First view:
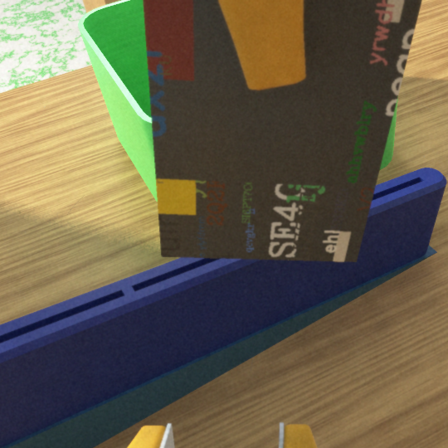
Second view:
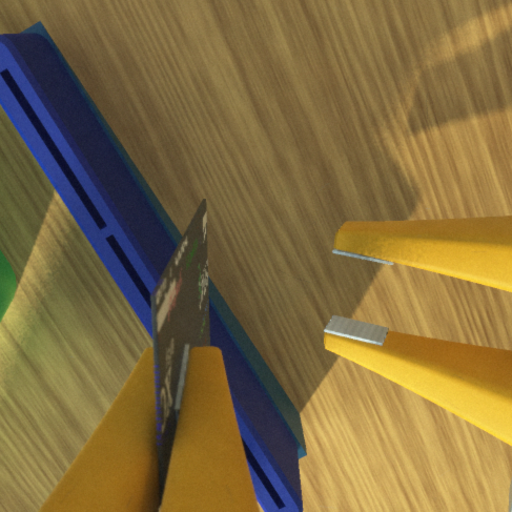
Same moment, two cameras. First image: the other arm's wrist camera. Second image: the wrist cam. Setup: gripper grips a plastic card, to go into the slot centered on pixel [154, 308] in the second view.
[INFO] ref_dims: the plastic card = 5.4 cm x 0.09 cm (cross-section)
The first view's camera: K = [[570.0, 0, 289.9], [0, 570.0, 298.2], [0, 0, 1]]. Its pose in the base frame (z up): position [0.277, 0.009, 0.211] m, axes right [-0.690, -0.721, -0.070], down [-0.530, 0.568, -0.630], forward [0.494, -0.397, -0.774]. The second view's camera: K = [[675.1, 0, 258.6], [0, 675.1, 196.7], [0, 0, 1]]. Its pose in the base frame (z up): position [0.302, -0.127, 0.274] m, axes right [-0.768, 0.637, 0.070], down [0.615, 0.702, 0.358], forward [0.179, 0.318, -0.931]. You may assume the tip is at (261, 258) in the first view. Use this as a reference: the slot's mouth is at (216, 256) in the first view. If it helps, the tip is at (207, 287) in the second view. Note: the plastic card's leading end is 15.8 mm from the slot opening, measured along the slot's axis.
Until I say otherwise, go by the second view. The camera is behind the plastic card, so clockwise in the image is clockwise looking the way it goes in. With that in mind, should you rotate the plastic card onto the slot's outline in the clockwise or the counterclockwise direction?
Rotate it in the counterclockwise direction.
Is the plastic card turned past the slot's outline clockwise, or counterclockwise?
clockwise
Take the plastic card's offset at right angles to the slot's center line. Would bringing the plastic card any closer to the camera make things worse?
Yes
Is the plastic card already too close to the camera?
Yes
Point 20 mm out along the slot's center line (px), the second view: (145, 335)
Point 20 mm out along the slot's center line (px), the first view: (213, 206)
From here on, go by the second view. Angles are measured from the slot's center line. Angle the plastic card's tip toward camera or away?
toward
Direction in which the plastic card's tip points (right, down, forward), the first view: [-0.11, 0.70, 0.70]
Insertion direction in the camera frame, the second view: [-0.01, -0.25, 0.97]
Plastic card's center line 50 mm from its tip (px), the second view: (186, 358)
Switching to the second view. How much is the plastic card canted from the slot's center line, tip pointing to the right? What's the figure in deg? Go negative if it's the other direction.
+2
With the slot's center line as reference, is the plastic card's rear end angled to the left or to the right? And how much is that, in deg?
Left, 2°
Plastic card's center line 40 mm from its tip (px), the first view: (273, 126)
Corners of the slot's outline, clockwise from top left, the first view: (131, 285), (288, 226), (292, 231), (134, 291)
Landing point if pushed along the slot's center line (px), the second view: (210, 269)
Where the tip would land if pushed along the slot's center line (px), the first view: (260, 298)
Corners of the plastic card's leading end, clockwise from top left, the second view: (203, 203), (206, 203), (210, 368), (207, 368)
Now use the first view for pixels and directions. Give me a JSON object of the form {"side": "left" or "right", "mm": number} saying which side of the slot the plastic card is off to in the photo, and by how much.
{"side": "right", "mm": 13.0}
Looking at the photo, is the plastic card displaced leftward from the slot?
No
